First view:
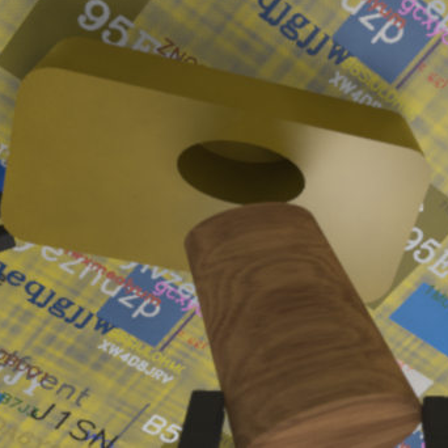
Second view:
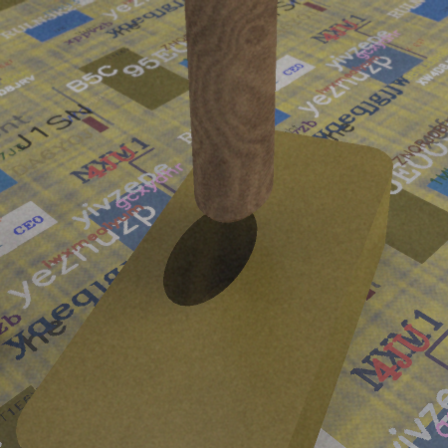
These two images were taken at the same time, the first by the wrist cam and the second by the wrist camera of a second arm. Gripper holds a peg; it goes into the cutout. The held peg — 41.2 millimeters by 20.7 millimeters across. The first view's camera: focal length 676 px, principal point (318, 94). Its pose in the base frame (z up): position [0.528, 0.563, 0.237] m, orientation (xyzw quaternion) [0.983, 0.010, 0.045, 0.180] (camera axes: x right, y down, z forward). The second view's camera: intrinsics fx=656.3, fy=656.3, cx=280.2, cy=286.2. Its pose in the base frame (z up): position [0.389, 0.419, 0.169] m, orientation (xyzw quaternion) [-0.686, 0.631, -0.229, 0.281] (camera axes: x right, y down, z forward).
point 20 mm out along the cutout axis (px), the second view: (203, 199)
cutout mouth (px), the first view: (242, 174)
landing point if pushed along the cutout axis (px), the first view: (251, 196)

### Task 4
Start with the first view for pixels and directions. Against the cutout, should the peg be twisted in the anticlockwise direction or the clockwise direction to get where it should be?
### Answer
clockwise

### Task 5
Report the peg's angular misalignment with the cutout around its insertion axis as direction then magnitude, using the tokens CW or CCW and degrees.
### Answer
CCW 15

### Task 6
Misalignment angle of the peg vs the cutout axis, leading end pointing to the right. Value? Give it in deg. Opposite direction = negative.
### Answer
-14

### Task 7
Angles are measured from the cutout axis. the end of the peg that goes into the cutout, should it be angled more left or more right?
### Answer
right
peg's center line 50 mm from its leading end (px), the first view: (297, 345)
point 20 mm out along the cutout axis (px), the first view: (240, 204)
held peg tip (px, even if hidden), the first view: (250, 230)
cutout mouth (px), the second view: (211, 251)

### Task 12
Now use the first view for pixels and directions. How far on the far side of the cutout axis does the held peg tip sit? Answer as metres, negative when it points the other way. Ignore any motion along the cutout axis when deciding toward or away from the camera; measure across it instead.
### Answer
0.0083

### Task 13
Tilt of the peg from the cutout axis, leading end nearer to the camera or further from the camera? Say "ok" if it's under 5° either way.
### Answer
ok

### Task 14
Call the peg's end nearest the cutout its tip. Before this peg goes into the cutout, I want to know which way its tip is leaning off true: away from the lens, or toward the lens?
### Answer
Toward the lens
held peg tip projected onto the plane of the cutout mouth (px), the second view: (241, 245)
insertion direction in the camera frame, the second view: [0.04, 0.67, 0.74]
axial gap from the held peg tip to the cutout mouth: 0.0215 m
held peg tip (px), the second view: (234, 188)
